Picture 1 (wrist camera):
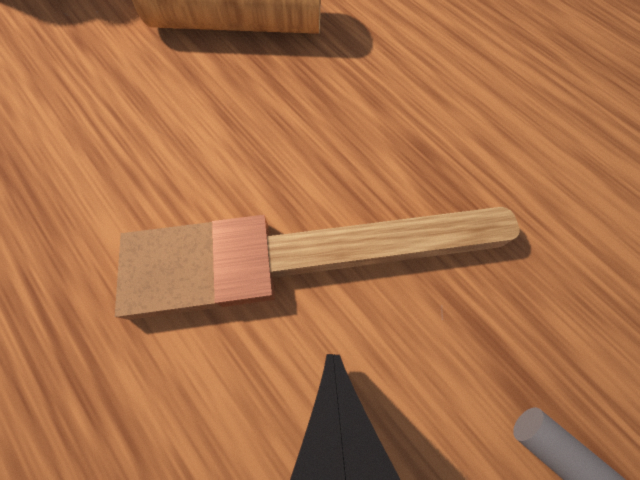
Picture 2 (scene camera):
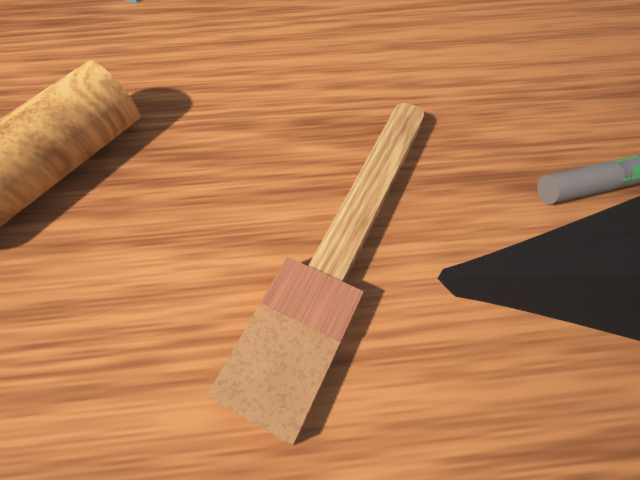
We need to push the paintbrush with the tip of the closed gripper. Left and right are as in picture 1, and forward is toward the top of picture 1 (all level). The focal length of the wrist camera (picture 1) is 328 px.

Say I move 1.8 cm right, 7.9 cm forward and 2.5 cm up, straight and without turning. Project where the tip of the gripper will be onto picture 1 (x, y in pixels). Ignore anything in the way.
[372, 180]

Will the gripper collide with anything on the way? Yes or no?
No

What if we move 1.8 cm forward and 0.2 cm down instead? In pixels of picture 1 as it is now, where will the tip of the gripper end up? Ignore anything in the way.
[331, 325]

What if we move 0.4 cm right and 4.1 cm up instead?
[351, 369]
